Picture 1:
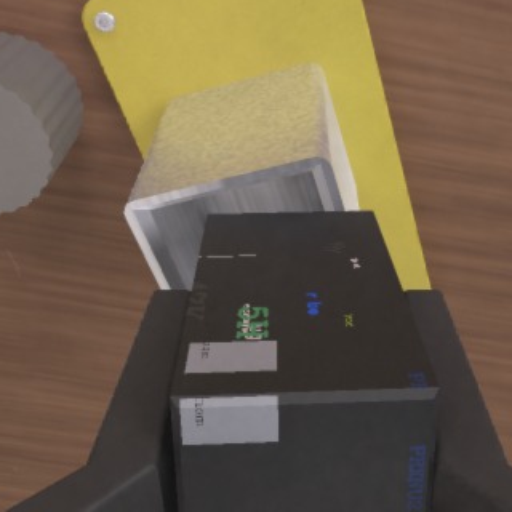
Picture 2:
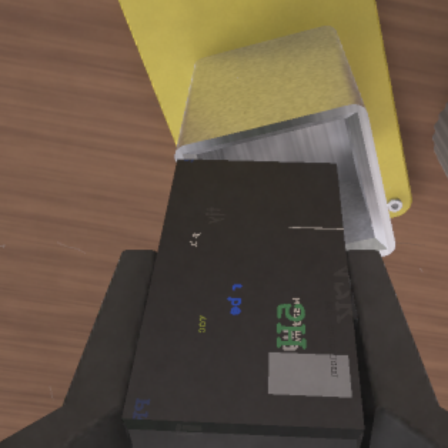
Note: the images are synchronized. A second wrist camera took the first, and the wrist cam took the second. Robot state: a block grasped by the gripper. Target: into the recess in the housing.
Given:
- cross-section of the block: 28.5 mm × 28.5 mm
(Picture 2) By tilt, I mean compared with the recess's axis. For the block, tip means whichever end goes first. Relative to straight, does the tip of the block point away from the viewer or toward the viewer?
toward
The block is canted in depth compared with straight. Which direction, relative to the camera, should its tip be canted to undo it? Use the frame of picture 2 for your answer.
Away from the camera
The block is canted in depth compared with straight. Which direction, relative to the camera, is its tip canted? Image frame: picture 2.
Toward the camera
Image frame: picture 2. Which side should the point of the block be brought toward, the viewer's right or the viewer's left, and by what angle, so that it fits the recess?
The viewer's left, 3°
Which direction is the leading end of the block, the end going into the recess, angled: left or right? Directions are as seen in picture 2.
right
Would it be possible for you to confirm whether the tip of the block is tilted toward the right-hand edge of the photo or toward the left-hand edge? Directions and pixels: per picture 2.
It is tilted toward the right-hand edge.
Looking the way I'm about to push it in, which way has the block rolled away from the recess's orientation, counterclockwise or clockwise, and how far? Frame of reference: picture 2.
Clockwise, 16°.
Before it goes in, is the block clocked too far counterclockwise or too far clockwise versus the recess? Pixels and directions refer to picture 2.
clockwise
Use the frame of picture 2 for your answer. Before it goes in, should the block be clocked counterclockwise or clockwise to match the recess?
counterclockwise
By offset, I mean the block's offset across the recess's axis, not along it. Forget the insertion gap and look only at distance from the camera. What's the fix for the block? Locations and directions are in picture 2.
Move it away from the camera.
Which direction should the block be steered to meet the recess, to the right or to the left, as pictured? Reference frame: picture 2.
It should be steered to the right.
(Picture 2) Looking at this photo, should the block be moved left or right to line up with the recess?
It should be moved right.
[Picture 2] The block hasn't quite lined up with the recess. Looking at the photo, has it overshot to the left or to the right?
It has overshot to the left.
